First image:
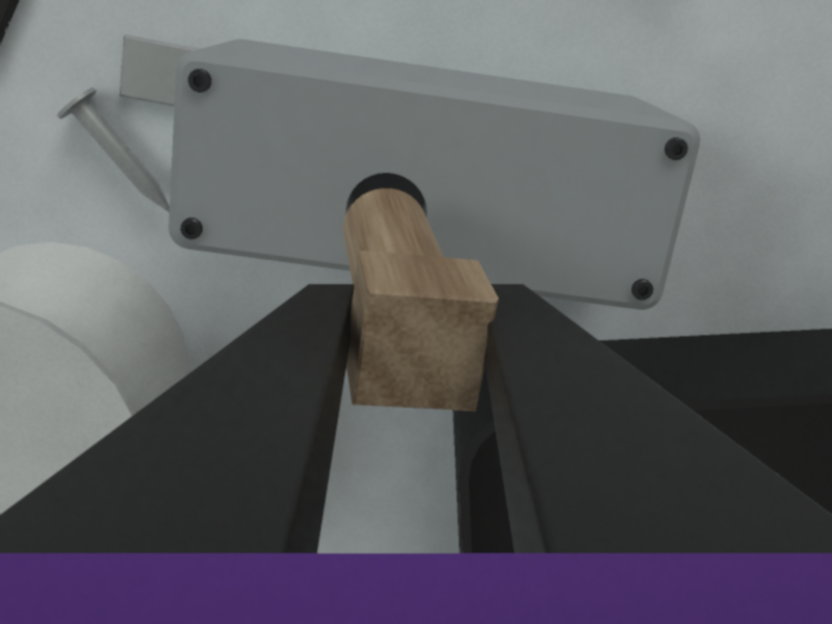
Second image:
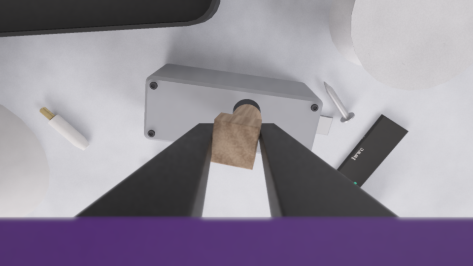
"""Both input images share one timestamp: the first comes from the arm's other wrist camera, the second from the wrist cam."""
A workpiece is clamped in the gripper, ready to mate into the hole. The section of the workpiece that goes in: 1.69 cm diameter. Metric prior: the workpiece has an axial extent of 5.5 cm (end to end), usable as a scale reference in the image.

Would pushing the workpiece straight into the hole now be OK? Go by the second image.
No. Tilt the workpiece's back end 7.4 degrees to the right and 6.9 degrees away from the viewer, pivoting on its leading end. Then slide it straight in.
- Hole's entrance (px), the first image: [386, 213]
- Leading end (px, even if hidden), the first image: [383, 225]
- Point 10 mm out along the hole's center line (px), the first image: [384, 224]
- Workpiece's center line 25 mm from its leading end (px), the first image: [399, 274]
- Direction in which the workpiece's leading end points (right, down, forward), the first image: [-0.14, -0.43, 0.89]
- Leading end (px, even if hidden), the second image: [247, 117]
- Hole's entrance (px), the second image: [246, 112]
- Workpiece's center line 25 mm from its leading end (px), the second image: [242, 128]
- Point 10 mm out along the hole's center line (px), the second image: [247, 117]
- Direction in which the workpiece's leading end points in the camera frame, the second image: [0.14, -0.26, 0.96]
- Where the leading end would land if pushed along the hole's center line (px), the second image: [246, 112]
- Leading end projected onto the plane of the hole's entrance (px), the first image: [385, 213]
